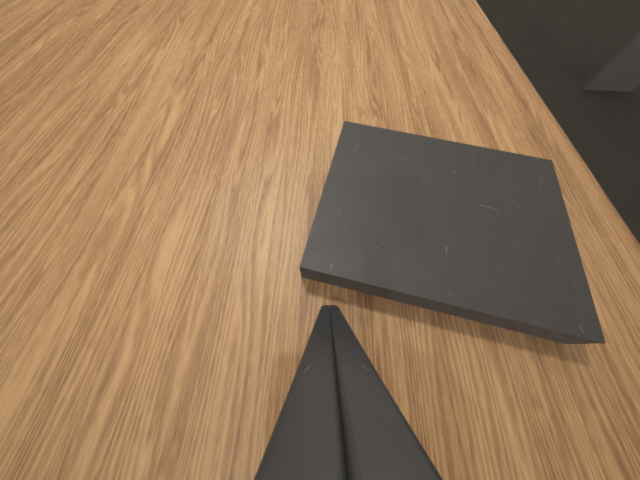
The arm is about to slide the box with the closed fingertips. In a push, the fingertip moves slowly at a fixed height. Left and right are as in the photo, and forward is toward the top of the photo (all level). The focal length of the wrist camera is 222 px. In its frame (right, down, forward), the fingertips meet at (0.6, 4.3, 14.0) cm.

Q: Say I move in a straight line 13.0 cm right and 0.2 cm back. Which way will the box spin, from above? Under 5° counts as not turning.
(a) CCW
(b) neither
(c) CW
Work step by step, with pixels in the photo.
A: The push goes from (329, 308) to (531, 312).
In the photo, it goes mostly right.
The center of mass is at (436, 213).
The push's line passes below the center of mass.
Pushing right, below the center of mass, turns it counterclockwise.
Answer: a

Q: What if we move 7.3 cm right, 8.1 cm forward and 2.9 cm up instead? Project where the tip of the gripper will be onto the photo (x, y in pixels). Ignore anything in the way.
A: (435, 180)
